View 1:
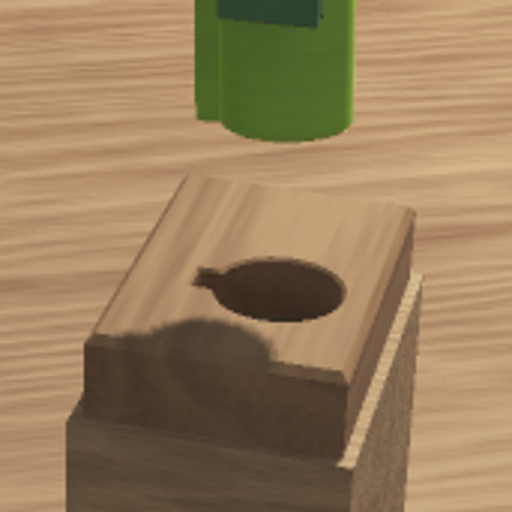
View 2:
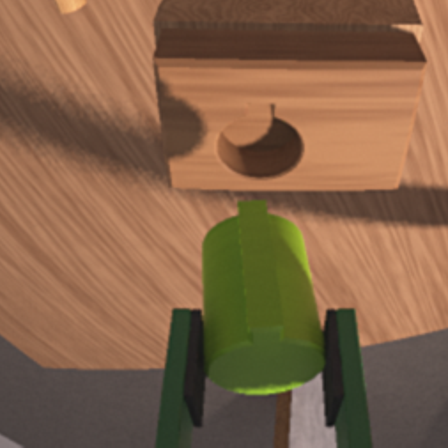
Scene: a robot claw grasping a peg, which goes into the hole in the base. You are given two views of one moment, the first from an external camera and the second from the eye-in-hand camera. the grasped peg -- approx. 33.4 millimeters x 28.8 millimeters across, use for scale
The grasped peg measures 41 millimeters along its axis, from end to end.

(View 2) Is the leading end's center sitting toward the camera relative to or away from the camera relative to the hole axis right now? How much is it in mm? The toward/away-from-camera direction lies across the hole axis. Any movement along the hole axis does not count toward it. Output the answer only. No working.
0.1 mm toward
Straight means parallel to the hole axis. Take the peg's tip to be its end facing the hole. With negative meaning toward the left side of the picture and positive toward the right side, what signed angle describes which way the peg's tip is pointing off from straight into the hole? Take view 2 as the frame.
-5°
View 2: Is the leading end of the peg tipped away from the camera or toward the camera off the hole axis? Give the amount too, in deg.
4° away
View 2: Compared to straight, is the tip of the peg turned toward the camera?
No
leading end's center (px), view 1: (286, 122)
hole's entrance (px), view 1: (278, 288)
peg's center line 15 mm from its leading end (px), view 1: (286, 54)
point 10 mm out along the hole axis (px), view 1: (280, 248)
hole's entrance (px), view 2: (259, 149)
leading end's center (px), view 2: (252, 245)
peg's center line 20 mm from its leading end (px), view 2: (258, 301)
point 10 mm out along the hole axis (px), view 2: (259, 170)
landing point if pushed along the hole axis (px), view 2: (254, 149)
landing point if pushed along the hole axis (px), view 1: (276, 292)
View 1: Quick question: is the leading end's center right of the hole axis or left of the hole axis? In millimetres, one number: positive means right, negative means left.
-0.4
